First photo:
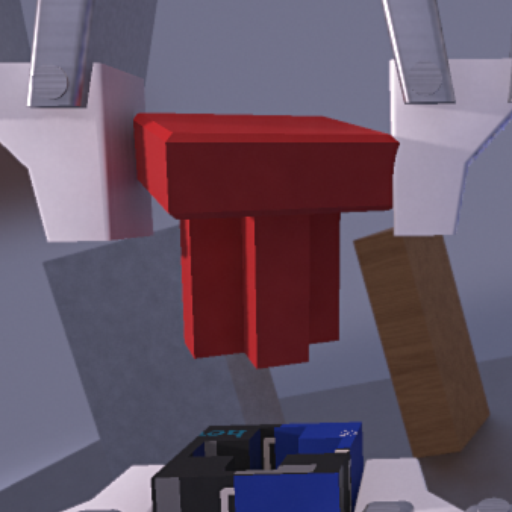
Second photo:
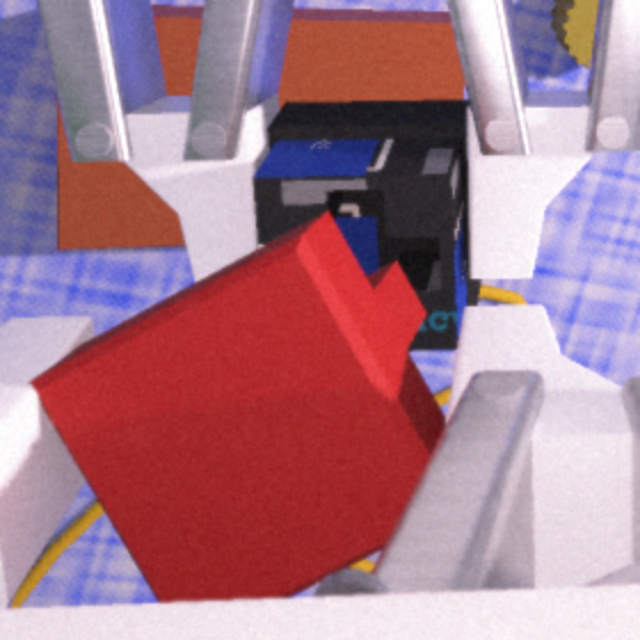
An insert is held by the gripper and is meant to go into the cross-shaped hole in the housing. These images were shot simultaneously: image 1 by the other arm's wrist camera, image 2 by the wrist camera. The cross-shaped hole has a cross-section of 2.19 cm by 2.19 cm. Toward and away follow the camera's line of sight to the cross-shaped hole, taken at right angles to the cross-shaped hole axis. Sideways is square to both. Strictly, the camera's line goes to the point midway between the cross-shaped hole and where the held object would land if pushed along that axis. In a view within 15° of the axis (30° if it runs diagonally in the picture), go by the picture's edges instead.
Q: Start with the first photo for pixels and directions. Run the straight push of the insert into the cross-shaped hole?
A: Not yet. Swing the insert's tail end 10° away from the camera, pivoting on its tip. Twist it 29° clockwise, as seen from its tail end. Then guide it straight in.
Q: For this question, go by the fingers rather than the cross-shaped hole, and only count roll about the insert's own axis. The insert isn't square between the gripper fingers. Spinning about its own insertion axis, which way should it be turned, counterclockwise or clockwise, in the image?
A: clockwise
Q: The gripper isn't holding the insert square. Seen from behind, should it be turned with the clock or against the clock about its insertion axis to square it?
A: It should be turned with the clock.
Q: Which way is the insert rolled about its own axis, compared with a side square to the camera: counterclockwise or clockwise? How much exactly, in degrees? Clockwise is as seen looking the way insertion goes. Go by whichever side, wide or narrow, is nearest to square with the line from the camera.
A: 15° counterclockwise
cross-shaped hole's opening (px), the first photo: (267, 447)
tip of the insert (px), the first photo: (263, 341)
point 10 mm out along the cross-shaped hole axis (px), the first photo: (264, 383)
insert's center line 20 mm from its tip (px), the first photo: (261, 212)
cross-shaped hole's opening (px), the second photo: (357, 265)
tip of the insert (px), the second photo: (334, 328)
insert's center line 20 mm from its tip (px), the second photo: (283, 394)
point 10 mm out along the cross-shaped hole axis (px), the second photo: (344, 302)
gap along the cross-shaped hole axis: 16.6 mm
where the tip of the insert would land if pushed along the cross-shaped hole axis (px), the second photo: (357, 266)
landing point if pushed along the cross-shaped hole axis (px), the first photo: (267, 446)
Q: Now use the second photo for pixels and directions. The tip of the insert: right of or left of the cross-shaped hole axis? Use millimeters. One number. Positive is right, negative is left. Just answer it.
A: 0.0
